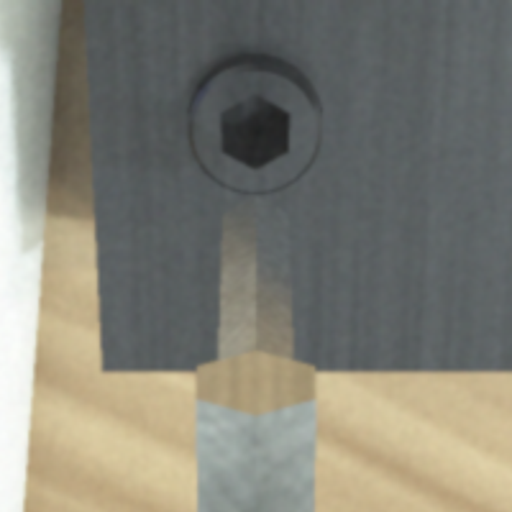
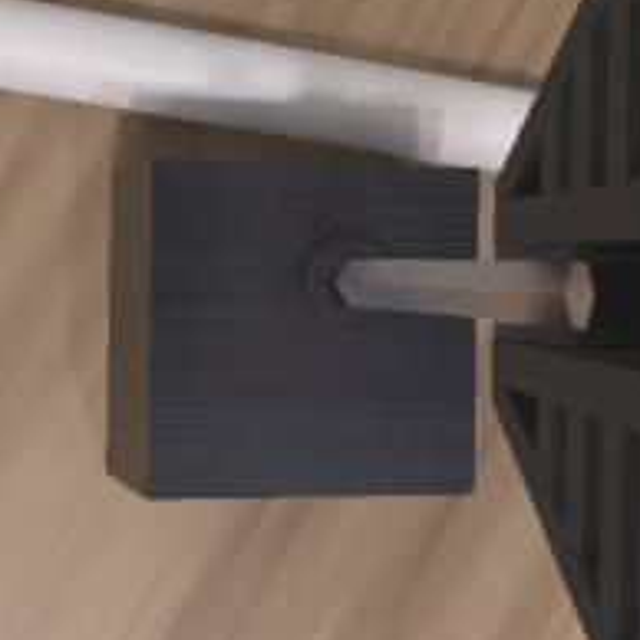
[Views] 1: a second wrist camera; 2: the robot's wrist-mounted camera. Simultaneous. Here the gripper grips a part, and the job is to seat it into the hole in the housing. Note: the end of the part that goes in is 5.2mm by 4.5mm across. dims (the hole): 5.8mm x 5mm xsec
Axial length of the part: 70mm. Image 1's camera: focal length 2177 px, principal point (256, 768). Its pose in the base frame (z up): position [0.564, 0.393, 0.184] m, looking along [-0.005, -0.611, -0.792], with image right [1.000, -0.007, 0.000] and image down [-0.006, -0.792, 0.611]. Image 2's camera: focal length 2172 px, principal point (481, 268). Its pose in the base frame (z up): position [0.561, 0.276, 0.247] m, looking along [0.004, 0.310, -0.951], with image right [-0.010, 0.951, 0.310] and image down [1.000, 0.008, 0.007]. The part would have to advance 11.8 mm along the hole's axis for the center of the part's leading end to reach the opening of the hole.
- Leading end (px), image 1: (256, 230)
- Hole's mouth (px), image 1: (255, 132)
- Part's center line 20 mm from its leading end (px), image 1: (256, 364)
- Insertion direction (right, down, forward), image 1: [0.00, -0.61, 0.79]
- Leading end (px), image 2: (360, 282)
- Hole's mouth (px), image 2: (353, 280)
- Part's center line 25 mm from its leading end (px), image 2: (435, 286)
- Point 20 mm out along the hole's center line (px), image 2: (406, 283)
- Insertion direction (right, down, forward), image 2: [-0.31, -0.01, 0.95]
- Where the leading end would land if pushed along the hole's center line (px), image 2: (331, 280)
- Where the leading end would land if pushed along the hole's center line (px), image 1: (256, 163)
